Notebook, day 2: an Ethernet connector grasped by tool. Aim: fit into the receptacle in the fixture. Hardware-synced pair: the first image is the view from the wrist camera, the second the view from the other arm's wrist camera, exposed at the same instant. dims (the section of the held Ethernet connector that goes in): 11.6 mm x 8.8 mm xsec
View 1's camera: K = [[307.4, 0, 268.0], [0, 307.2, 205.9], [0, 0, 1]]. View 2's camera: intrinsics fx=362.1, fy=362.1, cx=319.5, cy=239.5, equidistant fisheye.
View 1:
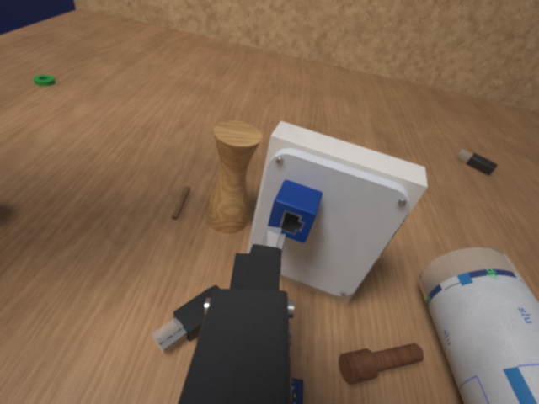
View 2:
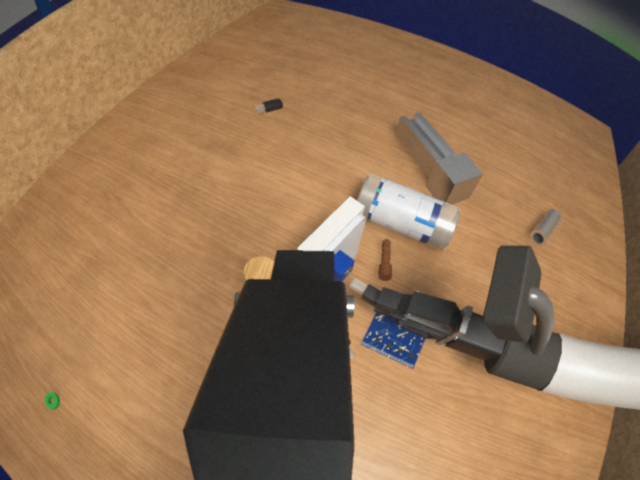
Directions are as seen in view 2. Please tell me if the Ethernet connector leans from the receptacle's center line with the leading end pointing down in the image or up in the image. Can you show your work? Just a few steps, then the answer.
Leading end at [351, 283]
20 mm back along its center line: [369, 294]
If it were straight, that would be at [368, 295]
The difference has a component of 2.0 px up in the image
At about 1.07 px/mm, that's 2.0 / 1.07 = 1.9 mm
Its rear end leans asin(1.9 / 20) = 5° that way, so its leading end points down in the image
=> down

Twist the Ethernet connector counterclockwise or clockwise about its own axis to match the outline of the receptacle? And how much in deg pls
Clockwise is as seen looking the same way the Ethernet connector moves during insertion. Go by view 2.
clockwise, 11°

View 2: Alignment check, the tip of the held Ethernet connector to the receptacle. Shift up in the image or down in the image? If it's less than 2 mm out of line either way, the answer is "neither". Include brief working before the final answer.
Leading end at [351, 283], receptacle at [347, 272]
Gap along the axis ≈ 9.7 mm
Pushed straight in, it lands at [343, 277]
Its miss has a component of 5.6 px down in the image
Scale that way ≈ 1.05 px/mm
Offset = 5.6 / 1.05 = 5.3 mm
=> up
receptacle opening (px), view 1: [290, 222]
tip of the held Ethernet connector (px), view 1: [274, 235]
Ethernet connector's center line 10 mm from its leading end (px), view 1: [269, 250]
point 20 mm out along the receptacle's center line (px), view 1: [278, 252]
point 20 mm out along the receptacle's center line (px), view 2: [363, 285]
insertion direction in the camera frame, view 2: [-0.77, -0.57, 0.30]
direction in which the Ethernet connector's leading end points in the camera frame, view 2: [-0.82, -0.49, 0.30]
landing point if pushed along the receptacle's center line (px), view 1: [279, 222]
